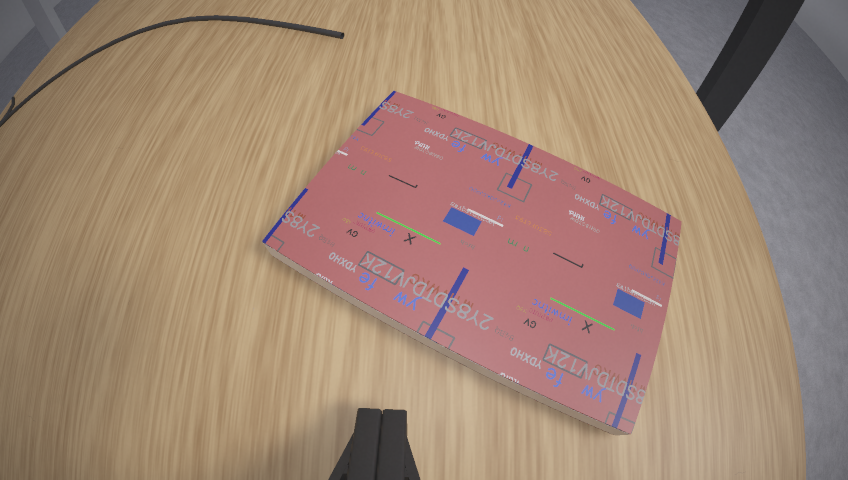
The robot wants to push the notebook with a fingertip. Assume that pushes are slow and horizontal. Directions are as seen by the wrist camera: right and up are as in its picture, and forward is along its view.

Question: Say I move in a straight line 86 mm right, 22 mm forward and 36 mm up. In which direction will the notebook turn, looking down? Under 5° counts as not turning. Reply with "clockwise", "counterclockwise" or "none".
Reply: counterclockwise

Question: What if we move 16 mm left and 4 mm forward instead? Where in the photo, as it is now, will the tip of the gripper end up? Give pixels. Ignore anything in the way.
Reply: (335, 412)

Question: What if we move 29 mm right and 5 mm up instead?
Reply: (477, 406)

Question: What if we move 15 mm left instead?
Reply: (334, 418)
